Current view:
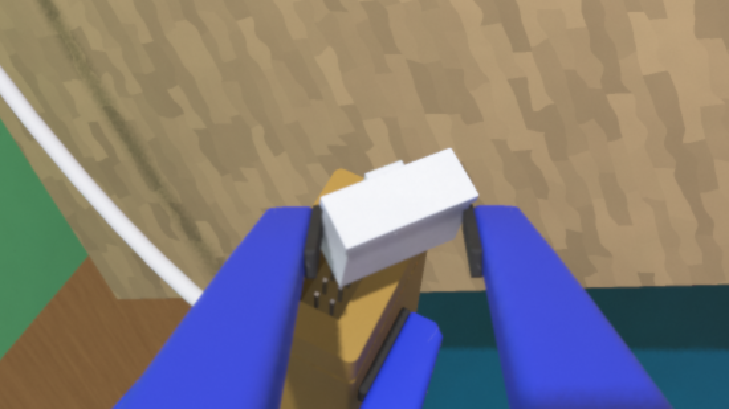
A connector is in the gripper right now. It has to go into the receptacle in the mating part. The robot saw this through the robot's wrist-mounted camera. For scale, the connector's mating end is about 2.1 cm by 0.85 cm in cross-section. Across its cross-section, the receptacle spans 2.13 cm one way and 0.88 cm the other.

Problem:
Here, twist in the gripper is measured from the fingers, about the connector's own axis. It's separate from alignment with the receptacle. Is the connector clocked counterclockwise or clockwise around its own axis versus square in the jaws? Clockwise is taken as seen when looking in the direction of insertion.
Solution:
counterclockwise
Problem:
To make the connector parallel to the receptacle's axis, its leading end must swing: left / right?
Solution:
right
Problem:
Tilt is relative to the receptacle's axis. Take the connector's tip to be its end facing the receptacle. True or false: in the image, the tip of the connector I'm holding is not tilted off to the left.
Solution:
False
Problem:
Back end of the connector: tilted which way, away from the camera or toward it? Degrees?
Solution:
Toward the camera, 5°
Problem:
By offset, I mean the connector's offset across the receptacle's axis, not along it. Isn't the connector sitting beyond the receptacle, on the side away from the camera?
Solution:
No
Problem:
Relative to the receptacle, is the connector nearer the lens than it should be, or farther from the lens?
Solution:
Nearer
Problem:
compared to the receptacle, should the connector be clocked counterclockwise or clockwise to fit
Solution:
counterclockwise
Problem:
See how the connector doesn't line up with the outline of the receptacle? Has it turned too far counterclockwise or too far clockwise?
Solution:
clockwise
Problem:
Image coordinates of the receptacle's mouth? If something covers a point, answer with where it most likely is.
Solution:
(345,258)
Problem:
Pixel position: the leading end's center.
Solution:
(386,240)
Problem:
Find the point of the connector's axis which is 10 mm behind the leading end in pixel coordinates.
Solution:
(395,212)
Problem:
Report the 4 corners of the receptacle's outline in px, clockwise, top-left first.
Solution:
(351,202), (394,222), (339,320), (293,297)
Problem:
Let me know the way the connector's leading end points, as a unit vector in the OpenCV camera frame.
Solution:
[-0.14, 0.59, 0.80]
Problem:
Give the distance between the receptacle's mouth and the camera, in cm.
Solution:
17.8 cm
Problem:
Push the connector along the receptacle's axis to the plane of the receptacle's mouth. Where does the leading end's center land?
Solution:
(382,274)
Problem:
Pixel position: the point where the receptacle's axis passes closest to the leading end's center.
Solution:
(347,224)
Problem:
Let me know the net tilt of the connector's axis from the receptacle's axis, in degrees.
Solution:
7
